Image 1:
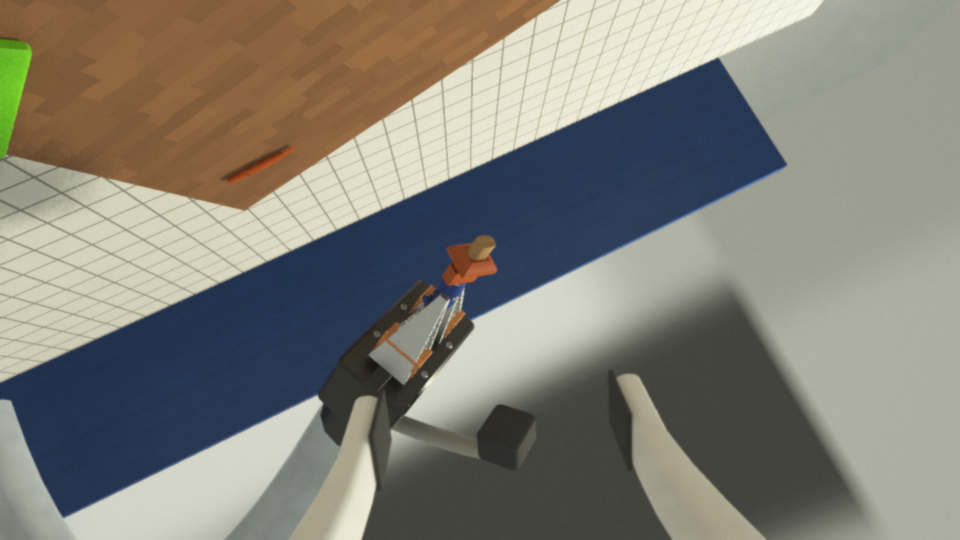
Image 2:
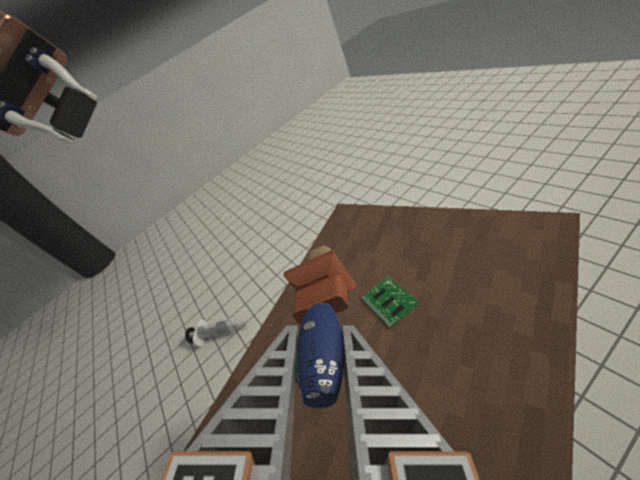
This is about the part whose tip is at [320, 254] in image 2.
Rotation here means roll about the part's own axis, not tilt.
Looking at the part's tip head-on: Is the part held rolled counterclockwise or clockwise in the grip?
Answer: clockwise
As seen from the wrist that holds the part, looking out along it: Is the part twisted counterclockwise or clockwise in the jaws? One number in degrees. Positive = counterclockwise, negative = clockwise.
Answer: 30
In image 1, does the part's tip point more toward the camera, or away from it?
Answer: toward
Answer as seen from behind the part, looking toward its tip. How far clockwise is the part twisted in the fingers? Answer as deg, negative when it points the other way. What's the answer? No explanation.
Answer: -30
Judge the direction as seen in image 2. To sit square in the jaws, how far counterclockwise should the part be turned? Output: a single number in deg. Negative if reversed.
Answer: -30
